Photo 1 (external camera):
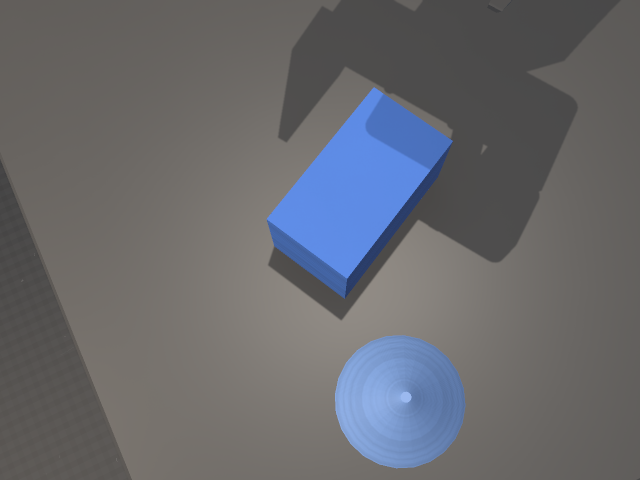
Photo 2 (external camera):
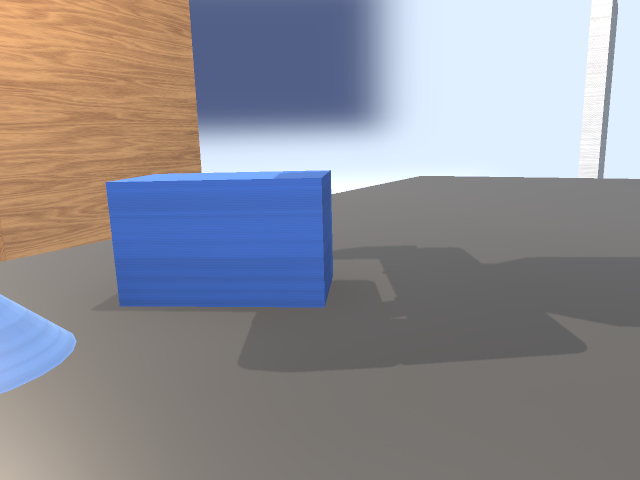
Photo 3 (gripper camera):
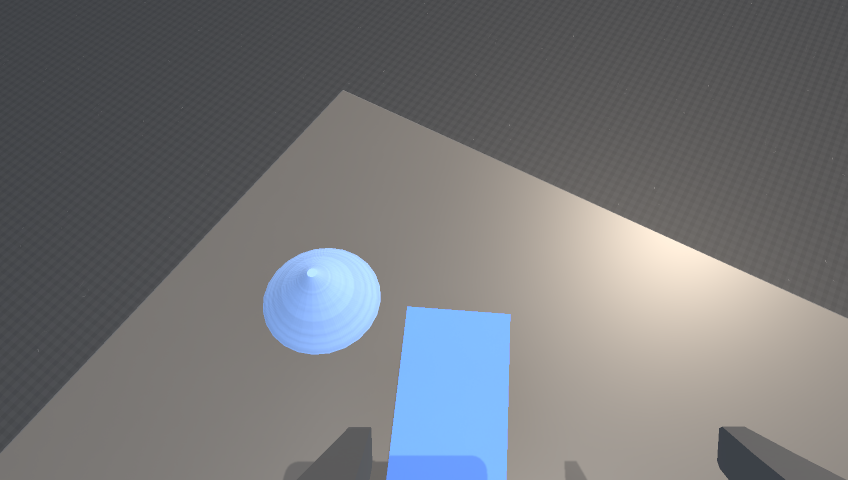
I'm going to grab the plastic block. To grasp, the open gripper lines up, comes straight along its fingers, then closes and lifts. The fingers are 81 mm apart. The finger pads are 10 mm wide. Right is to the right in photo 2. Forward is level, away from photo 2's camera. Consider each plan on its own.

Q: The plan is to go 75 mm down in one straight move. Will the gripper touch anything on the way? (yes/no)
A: no

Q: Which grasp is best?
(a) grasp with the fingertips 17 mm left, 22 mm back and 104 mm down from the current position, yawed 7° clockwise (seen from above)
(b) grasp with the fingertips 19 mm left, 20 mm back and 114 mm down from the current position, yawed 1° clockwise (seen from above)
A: (b)

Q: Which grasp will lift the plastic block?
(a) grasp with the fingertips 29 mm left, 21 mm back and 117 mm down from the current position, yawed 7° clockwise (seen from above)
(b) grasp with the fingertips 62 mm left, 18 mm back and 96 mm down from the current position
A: (a)

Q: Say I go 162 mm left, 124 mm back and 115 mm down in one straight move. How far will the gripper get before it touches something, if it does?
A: All the way

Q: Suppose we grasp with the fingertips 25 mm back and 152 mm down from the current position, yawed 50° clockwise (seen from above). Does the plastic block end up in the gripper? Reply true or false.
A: false

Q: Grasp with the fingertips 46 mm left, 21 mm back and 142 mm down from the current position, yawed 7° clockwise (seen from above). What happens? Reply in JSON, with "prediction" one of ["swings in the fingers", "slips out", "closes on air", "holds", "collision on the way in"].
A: {"prediction": "holds"}

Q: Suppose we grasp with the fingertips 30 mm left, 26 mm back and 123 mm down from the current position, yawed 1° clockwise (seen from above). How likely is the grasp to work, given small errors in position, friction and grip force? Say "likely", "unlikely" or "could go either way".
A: likely

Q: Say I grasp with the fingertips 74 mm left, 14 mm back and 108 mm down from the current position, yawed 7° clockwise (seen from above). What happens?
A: It's held firmly, and lifts cleanly.

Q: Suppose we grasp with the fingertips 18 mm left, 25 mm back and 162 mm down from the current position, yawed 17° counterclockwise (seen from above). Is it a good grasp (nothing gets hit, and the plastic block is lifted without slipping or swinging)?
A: No
